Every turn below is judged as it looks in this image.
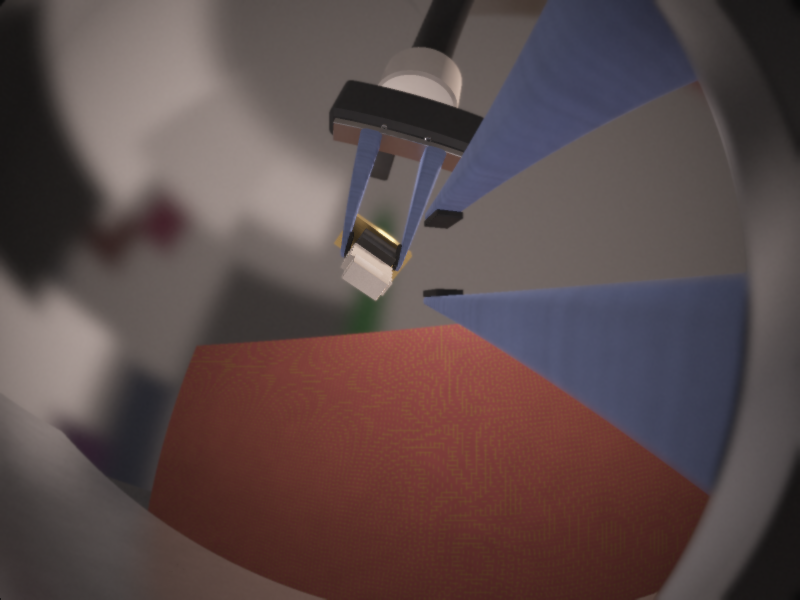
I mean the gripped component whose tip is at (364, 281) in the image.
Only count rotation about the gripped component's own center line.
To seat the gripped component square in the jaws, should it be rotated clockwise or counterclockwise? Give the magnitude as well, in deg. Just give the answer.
21° counterclockwise
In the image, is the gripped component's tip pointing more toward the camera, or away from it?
Toward
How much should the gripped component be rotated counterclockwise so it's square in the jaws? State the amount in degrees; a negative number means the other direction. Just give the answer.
21
